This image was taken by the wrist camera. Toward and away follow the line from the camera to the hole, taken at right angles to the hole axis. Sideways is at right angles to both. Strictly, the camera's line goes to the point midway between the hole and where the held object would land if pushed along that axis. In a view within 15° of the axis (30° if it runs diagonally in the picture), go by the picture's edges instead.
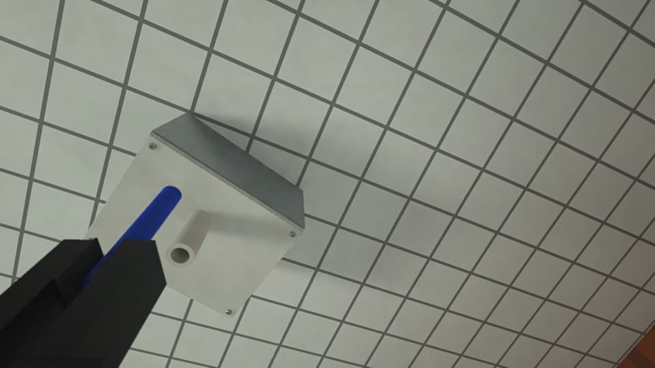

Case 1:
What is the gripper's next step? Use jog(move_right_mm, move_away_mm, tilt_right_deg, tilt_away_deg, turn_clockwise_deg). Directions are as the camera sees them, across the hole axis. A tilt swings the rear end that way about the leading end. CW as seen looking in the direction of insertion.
jog(22.3, 37.1, -1, -8, 0)

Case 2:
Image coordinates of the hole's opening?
[180, 255]

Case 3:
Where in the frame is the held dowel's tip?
[171, 194]

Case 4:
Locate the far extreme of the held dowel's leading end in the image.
[167, 200]

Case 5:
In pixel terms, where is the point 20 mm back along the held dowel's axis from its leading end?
[155, 215]

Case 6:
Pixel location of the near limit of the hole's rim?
[184, 249]

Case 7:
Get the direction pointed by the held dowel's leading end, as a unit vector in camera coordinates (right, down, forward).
[-0.03, -0.45, 0.89]

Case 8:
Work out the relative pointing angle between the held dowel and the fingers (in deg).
0.9°

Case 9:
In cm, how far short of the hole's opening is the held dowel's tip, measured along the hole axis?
1.0 cm

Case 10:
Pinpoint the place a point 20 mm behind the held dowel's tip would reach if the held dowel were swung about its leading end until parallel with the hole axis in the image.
[157, 210]

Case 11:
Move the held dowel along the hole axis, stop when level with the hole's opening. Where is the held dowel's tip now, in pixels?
[177, 187]

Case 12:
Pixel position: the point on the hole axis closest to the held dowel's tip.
[174, 265]

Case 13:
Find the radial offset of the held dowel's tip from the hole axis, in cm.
4.3 cm

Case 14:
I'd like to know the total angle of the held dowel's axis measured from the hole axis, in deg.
7.7°
